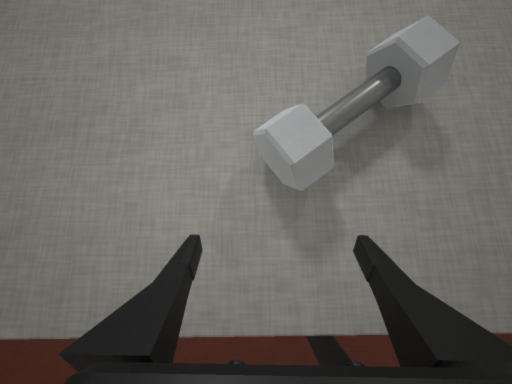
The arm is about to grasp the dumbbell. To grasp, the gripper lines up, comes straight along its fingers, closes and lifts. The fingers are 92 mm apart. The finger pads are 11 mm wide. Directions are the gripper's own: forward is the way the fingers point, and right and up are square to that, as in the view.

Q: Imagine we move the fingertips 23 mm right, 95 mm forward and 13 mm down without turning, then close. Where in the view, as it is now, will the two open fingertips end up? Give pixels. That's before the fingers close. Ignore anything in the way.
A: (247, 182) and (340, 182)

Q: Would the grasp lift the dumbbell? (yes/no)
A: no

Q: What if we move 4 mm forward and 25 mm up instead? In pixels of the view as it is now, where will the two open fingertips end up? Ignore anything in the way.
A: (196, 205) and (363, 205)

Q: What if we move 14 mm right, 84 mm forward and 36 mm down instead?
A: (239, 207) and (331, 207)

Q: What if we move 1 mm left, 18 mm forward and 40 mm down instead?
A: (212, 262) and (332, 263)

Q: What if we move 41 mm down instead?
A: (209, 284) and (341, 285)

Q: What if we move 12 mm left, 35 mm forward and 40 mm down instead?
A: (203, 246) and (314, 246)

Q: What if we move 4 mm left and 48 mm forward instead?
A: (209, 198) and (327, 198)

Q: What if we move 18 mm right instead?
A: (231, 242) and (386, 243)

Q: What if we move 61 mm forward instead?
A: (217, 189) and (328, 189)
